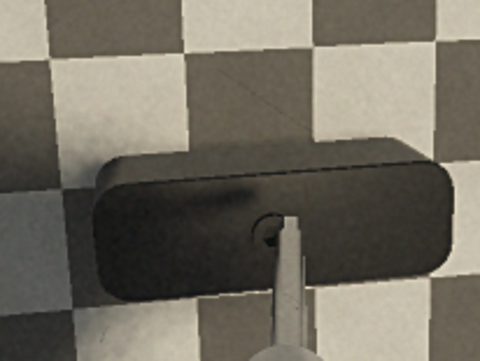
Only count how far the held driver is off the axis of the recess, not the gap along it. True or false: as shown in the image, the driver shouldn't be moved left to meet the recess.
True
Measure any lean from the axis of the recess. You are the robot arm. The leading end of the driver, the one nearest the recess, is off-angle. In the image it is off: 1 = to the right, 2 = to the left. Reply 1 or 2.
1
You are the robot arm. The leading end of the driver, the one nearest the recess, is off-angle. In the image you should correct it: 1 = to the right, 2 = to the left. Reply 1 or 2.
2
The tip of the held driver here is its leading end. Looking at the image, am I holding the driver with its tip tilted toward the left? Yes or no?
No
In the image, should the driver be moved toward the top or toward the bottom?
Bottom
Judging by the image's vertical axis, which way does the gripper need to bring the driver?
Down
